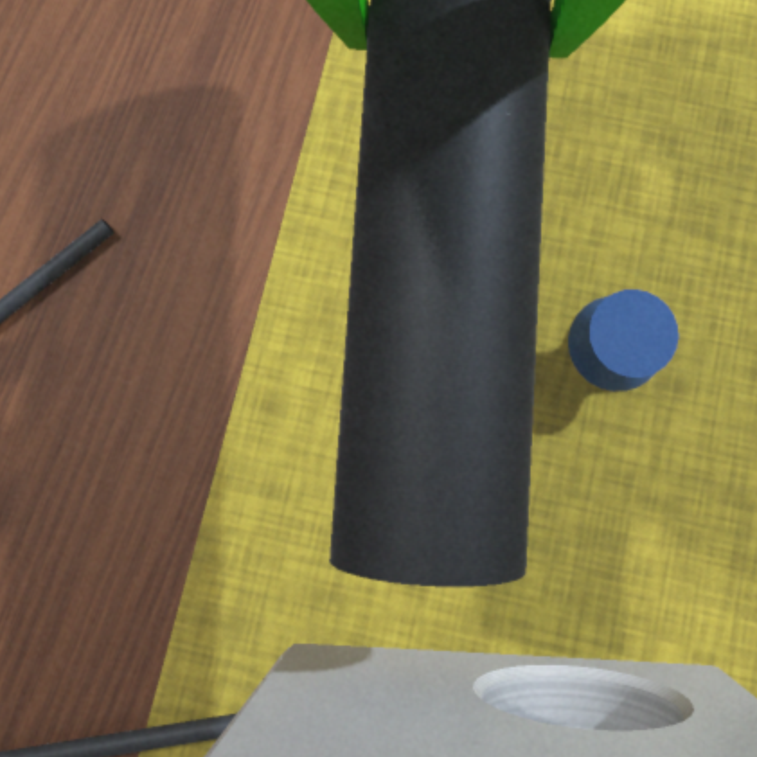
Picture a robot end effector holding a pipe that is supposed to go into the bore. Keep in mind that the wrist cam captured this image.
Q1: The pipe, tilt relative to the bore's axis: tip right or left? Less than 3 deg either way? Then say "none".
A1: none
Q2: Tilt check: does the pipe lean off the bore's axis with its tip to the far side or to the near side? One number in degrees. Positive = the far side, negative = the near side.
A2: 3
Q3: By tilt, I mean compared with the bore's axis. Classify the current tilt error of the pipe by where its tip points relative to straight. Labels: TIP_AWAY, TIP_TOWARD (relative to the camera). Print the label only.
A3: TIP_AWAY
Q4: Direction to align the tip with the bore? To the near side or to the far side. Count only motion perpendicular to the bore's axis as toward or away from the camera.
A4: Far side
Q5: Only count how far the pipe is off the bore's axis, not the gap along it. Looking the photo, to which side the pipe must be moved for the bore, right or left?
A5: Right
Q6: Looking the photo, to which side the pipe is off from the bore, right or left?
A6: Left
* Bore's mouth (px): (580, 693)
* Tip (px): (427, 564)
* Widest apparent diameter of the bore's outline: 202 px
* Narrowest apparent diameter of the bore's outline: 56 px
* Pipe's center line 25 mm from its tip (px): (437, 395)
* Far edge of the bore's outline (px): (573, 668)
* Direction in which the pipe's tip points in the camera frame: [-0.06, 0.99, -0.12]
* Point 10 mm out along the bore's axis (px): (582, 623)
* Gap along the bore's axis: 17.9 mm
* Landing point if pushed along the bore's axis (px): (421, 692)
